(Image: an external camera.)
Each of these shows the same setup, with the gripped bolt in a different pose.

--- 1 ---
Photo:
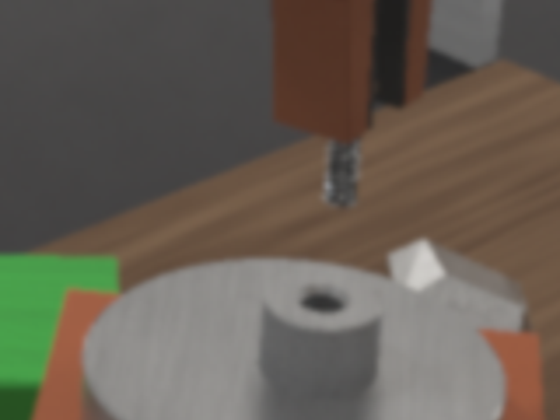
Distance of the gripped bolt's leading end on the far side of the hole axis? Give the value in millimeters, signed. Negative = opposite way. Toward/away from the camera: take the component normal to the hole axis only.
0.4

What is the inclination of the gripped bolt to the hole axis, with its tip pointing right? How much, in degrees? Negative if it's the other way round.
0.0

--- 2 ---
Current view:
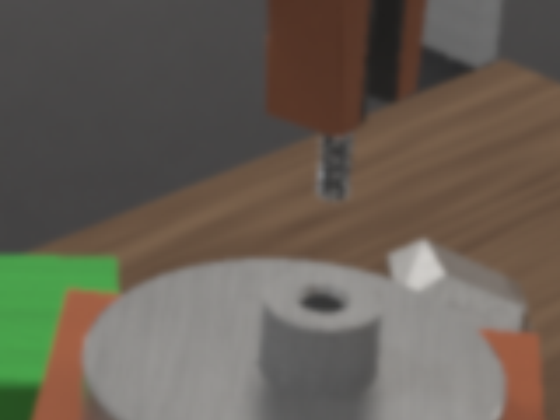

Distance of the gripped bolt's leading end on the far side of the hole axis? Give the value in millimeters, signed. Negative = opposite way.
0.1

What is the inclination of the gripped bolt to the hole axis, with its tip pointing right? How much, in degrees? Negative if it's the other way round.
0.0

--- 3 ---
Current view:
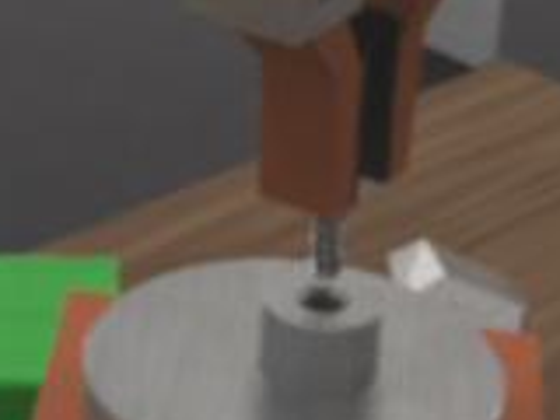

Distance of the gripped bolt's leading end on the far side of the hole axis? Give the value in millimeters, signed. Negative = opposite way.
0.0

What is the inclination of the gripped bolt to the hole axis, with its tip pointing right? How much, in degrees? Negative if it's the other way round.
0.0

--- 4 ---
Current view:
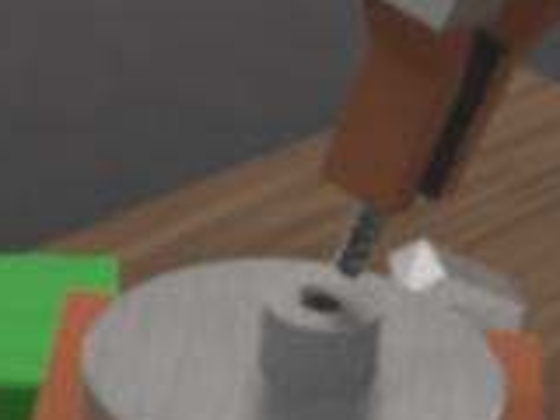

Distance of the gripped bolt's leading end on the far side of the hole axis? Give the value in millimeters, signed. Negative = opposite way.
3.8

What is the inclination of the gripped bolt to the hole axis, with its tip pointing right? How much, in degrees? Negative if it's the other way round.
-17.6

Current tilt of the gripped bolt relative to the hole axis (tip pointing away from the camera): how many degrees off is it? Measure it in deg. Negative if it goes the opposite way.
-4.7

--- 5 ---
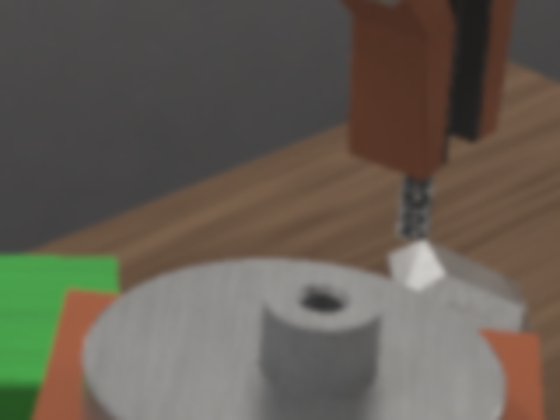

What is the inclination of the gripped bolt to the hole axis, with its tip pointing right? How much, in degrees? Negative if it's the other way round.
0.0

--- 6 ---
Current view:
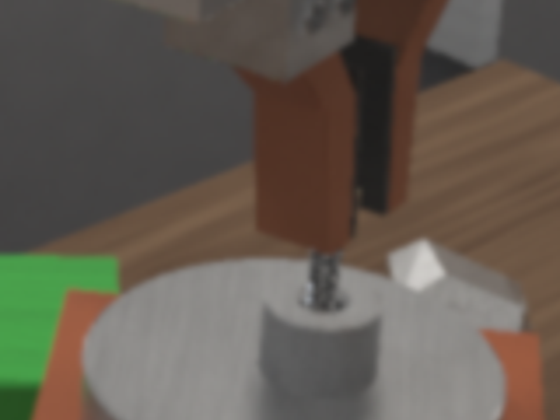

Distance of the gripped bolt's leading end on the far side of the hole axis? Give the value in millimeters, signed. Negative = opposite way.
-7.0

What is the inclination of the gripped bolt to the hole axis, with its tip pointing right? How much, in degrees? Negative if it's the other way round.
-2.0
